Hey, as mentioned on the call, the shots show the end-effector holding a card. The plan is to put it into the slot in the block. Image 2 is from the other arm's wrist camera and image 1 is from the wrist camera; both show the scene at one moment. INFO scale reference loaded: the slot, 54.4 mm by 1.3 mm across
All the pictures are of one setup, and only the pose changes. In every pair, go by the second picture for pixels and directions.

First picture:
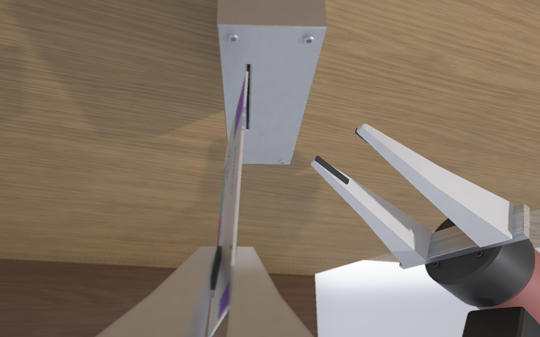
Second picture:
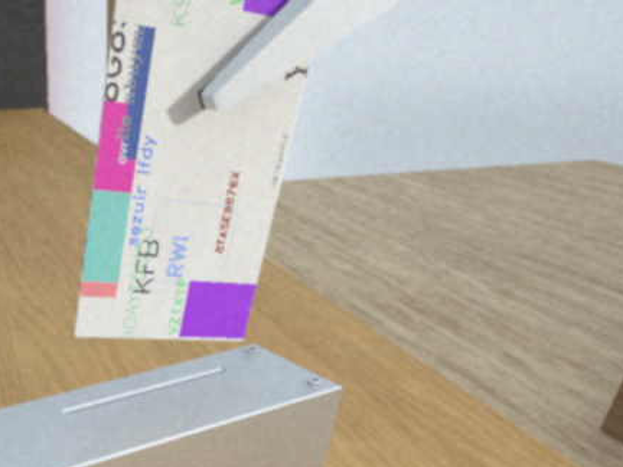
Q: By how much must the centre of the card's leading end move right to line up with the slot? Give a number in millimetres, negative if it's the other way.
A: -2.9
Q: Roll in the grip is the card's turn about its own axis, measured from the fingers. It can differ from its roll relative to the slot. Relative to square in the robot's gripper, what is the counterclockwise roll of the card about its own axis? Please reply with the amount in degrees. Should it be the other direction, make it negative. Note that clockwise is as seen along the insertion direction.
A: -10
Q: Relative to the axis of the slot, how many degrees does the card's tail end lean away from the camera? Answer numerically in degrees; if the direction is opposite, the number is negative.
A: 8
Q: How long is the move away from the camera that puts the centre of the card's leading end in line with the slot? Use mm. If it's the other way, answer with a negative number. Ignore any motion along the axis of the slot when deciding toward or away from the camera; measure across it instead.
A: -8.5
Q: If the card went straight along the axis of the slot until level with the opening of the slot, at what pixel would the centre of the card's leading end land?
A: (159, 377)

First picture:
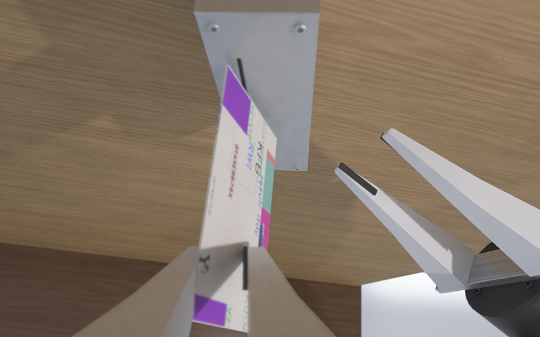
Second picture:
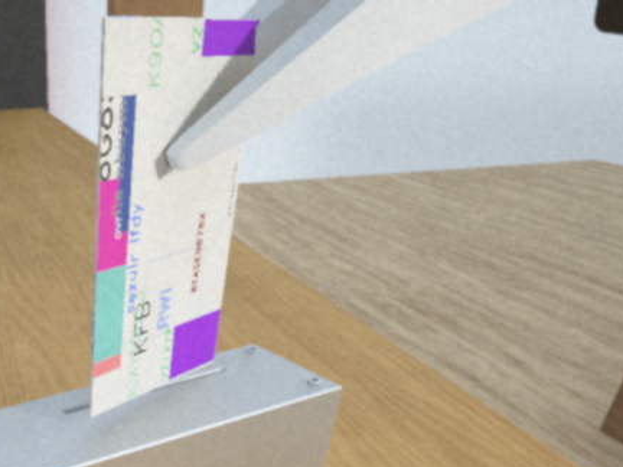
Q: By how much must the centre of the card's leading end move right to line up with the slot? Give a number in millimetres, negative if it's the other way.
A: -2.1
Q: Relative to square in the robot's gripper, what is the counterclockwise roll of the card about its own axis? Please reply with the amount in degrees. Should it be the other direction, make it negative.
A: 23
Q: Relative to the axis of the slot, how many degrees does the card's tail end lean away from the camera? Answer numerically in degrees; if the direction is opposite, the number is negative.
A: 1
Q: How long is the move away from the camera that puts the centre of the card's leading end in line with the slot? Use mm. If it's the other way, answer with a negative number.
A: 3.0
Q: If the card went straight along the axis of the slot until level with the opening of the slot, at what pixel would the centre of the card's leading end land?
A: (155, 394)

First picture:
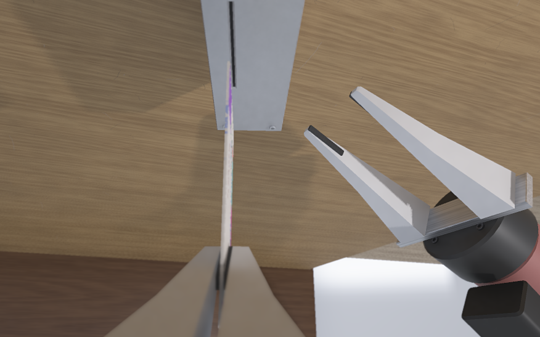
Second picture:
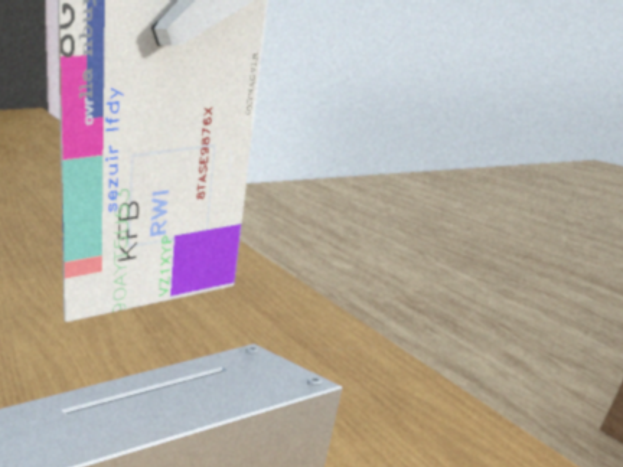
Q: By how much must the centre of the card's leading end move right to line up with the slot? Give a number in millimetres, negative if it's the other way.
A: 0.0
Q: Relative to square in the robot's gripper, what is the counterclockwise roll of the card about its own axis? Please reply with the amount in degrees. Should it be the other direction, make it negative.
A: 0
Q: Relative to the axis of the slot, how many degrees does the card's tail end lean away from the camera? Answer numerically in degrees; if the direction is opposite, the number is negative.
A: 0
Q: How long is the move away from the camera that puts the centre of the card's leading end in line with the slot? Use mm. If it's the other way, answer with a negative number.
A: 0.0
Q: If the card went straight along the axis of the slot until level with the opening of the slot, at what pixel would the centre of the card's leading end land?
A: (148, 389)

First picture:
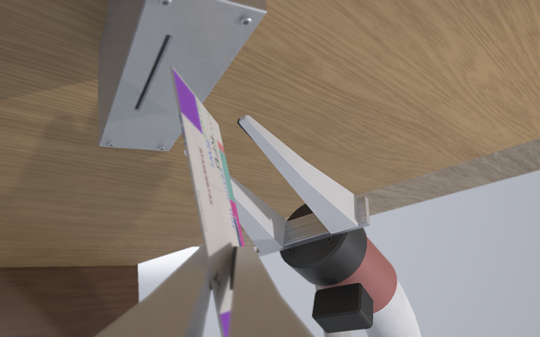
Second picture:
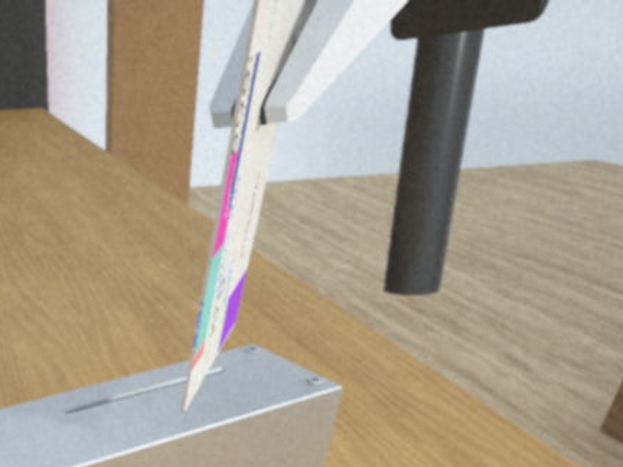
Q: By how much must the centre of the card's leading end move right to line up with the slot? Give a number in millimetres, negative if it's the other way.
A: -16.4
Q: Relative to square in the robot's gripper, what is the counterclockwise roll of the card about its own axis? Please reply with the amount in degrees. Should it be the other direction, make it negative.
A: 13
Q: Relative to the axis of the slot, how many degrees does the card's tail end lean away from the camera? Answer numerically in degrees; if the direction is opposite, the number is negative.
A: -5
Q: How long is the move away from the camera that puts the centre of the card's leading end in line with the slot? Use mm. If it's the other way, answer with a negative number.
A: 7.5
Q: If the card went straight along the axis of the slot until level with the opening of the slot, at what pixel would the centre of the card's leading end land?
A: (205, 404)

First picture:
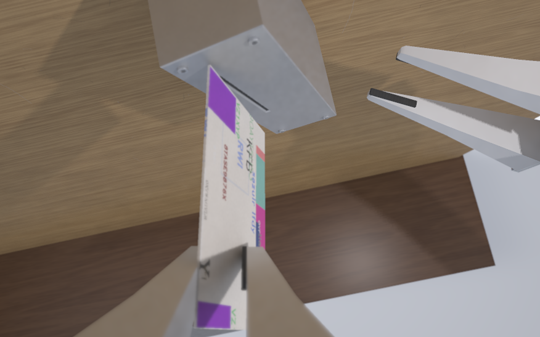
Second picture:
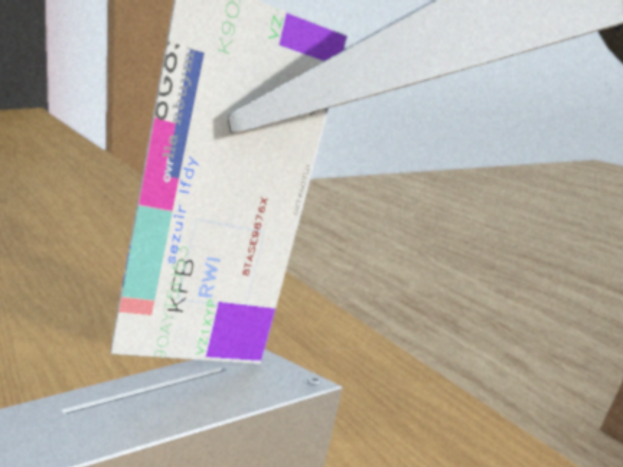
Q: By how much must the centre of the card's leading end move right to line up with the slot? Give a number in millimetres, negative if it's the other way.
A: -11.2
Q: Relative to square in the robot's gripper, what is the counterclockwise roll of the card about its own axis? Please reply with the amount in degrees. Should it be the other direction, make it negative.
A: 23
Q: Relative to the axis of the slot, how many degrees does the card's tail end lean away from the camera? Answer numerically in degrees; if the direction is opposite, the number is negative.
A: 14
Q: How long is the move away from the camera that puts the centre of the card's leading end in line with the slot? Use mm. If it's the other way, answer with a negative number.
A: -6.7
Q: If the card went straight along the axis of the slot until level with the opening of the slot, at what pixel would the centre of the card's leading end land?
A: (187, 381)

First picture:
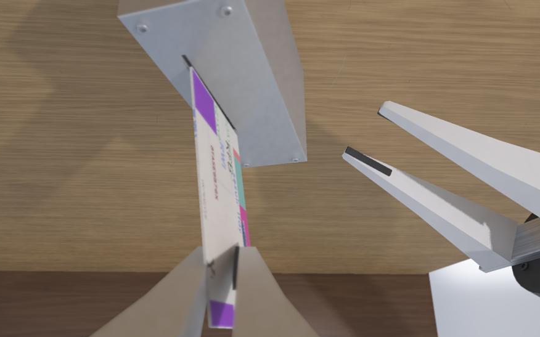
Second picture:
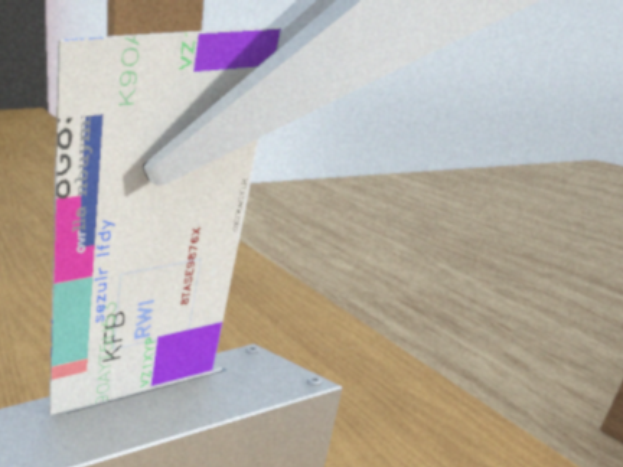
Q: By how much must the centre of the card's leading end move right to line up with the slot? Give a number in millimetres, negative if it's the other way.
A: 4.0
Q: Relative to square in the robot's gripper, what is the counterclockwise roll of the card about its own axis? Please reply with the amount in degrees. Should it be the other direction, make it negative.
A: 16
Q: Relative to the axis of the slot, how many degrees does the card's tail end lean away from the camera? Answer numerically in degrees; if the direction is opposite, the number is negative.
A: -6
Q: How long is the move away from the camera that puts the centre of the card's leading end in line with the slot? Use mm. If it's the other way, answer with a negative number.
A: 2.9
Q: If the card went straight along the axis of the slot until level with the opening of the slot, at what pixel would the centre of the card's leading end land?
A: (134, 393)
